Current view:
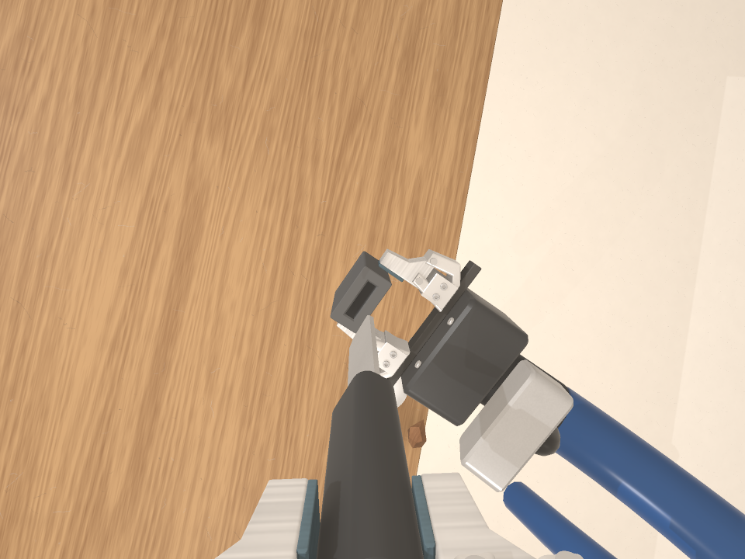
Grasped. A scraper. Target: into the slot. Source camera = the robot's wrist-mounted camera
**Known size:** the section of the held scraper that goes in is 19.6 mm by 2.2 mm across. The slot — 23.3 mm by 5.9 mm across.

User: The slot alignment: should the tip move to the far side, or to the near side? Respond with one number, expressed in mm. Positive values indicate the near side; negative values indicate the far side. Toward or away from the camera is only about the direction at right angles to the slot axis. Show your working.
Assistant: Tip at (361, 327), slot at (360, 300)
Gap along the axis ≈ 26.4 mm
Pushed straight in, it lands at (360, 311)
Its miss has a component of 10.3 px to the far side
Scale that way ≈ 1.68 px/mm
Offset = 10.3 / 1.68 = 6.1 mm
Answer: +6.1

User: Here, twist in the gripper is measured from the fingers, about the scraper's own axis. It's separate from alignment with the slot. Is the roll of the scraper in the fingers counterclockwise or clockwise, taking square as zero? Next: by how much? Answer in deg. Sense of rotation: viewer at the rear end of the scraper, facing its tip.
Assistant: clockwise, 32 degrees

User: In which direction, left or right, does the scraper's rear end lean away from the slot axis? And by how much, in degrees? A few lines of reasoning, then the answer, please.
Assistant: Tip at (361, 327)
50 mm back along its center line: (362, 371)
If it were straight, that would be at (362, 371)
The difference has a component of 0.0 px left
At about 2.57 px/mm, that's 0.0 / 2.57 = 0.0 mm
Its rear end leans asin(0.0 / 50) = 0° that way
Answer: 0 degrees
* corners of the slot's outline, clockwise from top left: (368, 281), (376, 287), (353, 319), (345, 314)
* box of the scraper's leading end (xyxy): [353, 315, 369, 338]
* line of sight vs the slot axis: 16 degrees
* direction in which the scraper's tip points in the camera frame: [-0.03, -0.23, 0.97]
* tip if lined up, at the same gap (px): (361, 315)
